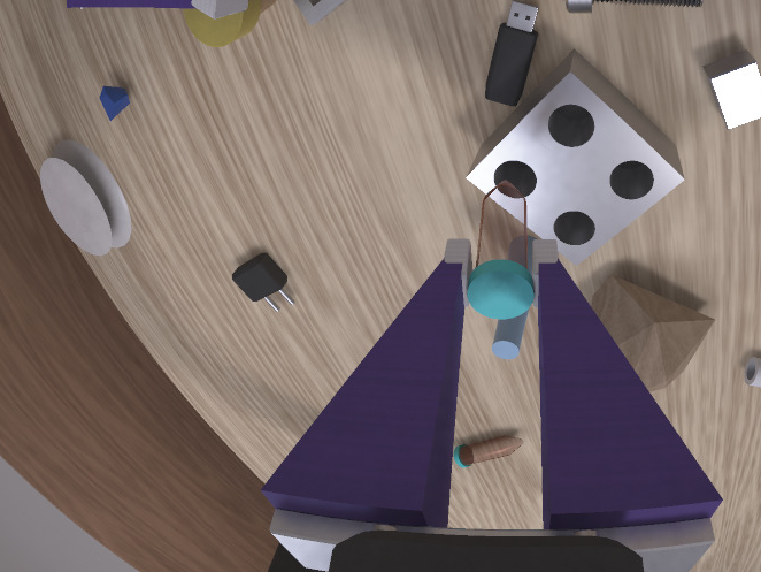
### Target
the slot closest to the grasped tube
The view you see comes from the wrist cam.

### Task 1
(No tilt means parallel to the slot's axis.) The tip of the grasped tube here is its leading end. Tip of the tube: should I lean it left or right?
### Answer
Right.
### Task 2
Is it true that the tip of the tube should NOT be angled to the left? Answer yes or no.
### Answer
yes
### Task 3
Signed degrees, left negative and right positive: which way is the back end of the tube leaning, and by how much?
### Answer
+8°
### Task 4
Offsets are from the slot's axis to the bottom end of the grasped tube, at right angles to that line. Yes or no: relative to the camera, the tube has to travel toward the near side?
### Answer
No
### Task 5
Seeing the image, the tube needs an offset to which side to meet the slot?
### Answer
The right
